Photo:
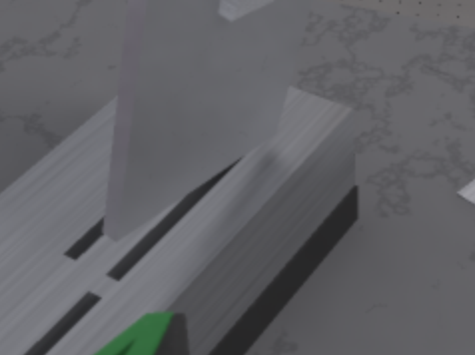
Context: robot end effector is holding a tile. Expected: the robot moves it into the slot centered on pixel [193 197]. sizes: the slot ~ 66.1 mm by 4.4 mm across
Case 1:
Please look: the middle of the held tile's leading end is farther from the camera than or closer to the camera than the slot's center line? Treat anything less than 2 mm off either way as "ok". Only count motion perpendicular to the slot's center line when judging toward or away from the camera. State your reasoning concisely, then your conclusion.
Bottom at [198, 179], slot at [193, 197]
Gap along the axis ≈ 11.5 mm
Pushed straight in, it lands at [205, 212]
Its miss has a component of 17.1 px closer to the camera
Scale that way ≈ 2.61 px/mm
Offset = 17.1 / 2.61 = 6.6 mm
=> Closer
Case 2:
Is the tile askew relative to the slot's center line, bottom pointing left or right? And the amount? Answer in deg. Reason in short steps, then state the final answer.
Bottom at [198, 179]
30 mm back along its center line: [219, 75]
If it were straight, that would be at [175, 76]
The difference has a component of 43.8 px right
At about 4.49 px/mm, that's 43.8 / 4.49 = 9.8 mm
Its upper end leans asin(9.8 / 30) = 19° that way, so its bottom points left
=> Left, 19°
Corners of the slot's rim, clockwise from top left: [105, 275], [257, 125], [270, 130], [118, 281]
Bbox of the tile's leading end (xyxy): [102, 127, 275, 243]
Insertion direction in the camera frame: [0.02, 0.59, 0.81]
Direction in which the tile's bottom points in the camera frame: [-0.29, 0.63, 0.72]
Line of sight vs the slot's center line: 48°
